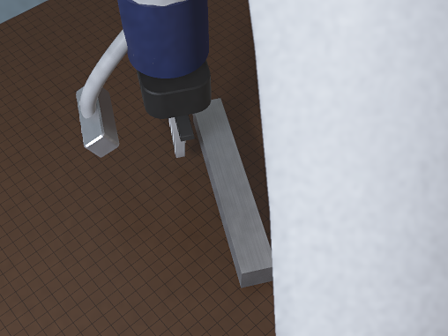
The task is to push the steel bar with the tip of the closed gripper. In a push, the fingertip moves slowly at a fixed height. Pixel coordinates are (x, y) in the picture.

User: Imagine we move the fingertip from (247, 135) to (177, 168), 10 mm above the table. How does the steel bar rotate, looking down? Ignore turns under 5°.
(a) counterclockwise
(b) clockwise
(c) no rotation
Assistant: a
